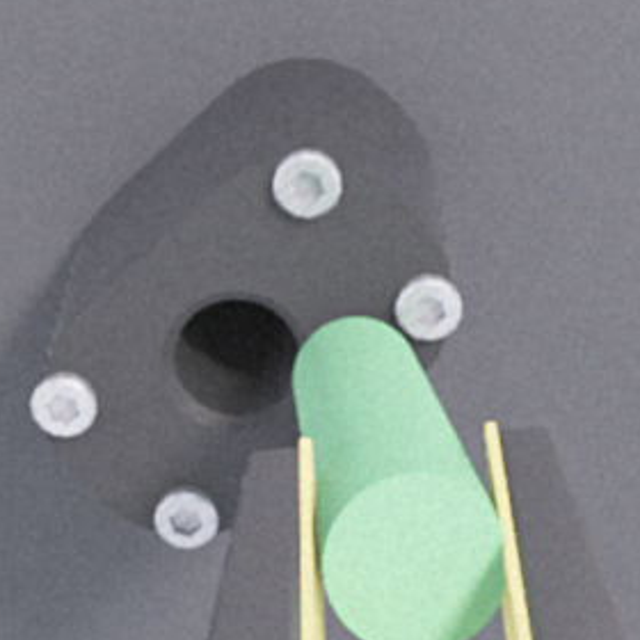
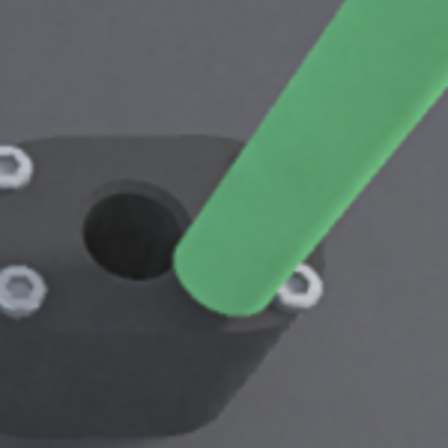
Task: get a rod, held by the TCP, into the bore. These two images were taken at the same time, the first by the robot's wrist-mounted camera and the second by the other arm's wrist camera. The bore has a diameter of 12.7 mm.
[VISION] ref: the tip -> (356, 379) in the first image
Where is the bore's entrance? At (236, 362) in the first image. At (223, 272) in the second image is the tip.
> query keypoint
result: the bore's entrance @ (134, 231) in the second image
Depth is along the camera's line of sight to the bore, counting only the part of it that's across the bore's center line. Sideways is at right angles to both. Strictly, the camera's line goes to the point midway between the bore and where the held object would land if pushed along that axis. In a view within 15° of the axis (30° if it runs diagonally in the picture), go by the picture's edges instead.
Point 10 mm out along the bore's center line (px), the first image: (233, 402)
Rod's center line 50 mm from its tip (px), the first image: (390, 484)
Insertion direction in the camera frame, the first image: [-0.02, -0.45, 0.89]
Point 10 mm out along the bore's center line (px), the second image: (153, 189)
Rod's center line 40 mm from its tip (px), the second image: (408, 26)
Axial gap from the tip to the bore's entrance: 4 mm
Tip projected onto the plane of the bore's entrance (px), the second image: (213, 288)
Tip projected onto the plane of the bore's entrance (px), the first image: (355, 363)

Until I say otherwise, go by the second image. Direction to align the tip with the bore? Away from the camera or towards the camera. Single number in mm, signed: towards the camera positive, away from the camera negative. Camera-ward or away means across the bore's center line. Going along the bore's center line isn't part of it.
-2

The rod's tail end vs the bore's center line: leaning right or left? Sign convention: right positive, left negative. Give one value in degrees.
4

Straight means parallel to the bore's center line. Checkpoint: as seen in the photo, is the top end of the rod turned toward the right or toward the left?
right

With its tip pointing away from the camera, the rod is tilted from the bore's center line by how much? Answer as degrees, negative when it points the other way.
-13

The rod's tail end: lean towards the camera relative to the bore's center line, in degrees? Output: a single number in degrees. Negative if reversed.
-13
